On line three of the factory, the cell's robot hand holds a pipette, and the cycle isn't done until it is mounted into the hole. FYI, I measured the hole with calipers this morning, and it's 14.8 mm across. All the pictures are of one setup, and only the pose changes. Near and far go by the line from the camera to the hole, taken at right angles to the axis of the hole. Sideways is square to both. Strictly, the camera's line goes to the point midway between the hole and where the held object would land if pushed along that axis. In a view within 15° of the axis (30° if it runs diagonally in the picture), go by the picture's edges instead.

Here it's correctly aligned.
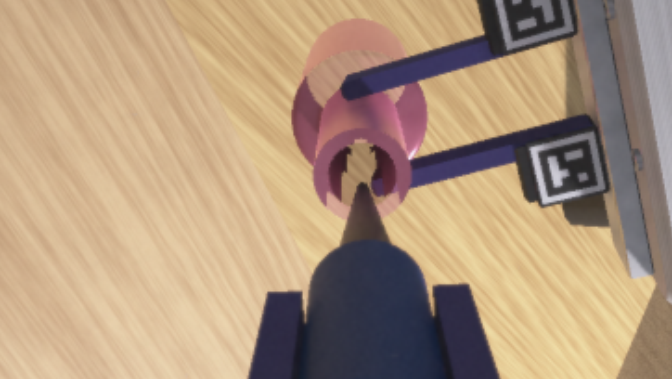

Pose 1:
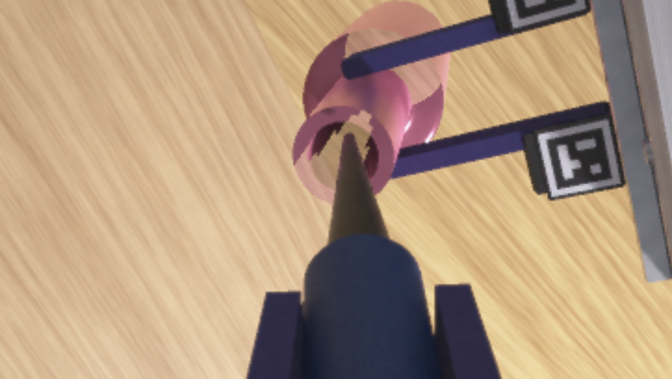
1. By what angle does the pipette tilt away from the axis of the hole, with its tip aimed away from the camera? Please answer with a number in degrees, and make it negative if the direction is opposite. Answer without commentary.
-4
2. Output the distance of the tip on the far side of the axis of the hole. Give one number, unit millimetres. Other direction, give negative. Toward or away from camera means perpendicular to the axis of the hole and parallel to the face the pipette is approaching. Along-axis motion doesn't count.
-4.9
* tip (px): (348, 138)
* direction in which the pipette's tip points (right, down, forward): [-0.02, -0.53, 0.85]

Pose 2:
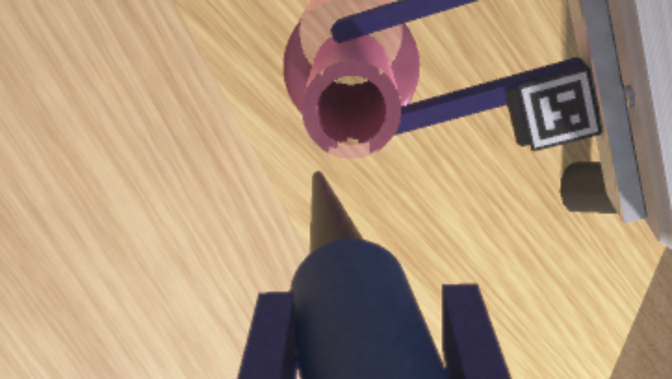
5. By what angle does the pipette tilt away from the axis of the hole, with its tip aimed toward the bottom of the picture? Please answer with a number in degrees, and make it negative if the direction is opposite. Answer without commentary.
-2
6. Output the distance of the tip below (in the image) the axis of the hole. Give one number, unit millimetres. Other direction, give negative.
10.9
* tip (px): (317, 176)
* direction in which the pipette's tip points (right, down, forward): [-0.10, -0.40, 0.91]

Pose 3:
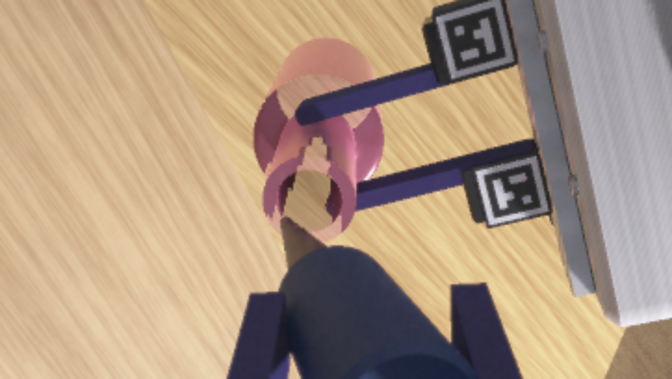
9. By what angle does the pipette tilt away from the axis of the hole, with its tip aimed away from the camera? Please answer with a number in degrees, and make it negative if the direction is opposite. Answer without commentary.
9
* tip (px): (285, 222)
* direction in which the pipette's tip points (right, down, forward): [-0.19, -0.25, 0.95]

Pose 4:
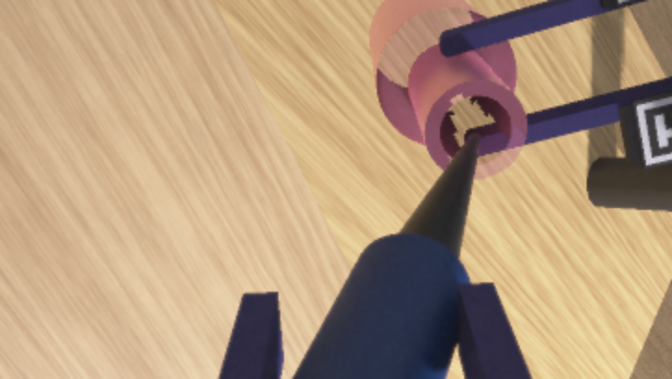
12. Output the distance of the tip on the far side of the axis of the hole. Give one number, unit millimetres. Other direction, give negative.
-2.0
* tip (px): (475, 138)
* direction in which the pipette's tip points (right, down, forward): [0.33, -0.52, 0.79]

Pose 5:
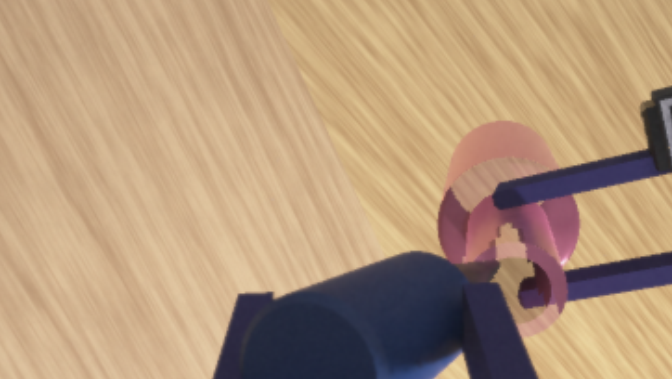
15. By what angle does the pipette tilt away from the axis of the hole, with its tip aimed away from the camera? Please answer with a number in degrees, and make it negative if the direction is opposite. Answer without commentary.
11
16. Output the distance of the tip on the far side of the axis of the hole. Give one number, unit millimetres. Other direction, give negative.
-6.9
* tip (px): (494, 265)
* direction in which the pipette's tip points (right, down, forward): [0.41, -0.09, 0.91]

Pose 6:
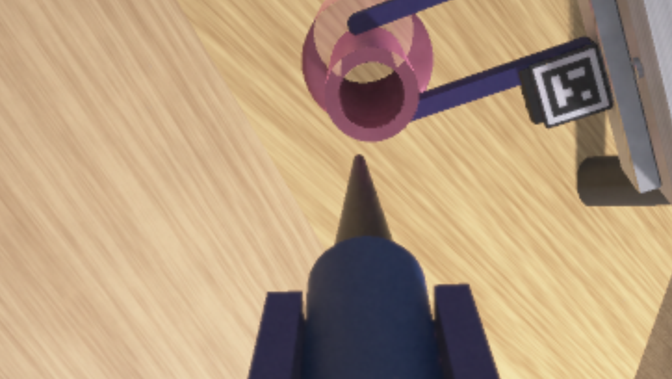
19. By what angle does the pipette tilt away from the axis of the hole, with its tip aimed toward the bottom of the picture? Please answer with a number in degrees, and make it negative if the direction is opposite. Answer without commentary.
-7
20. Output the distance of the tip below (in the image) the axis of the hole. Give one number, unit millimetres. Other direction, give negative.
9.1
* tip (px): (359, 159)
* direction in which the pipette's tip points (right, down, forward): [0.02, -0.46, 0.89]

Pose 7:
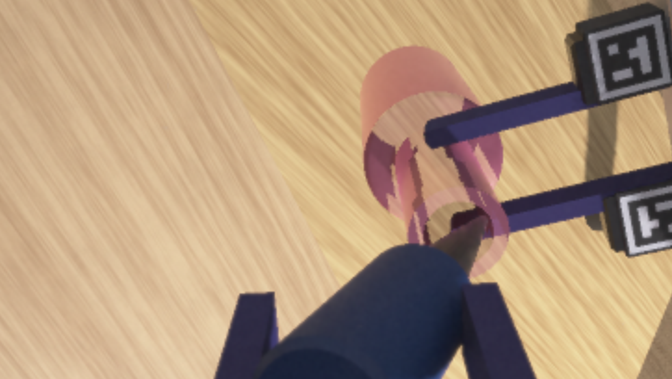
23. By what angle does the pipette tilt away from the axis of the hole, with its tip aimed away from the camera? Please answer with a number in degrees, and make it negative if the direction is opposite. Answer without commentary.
14
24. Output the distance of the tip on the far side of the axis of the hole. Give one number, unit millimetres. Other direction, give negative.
-2.7
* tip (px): (482, 220)
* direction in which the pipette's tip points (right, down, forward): [0.37, -0.25, 0.90]
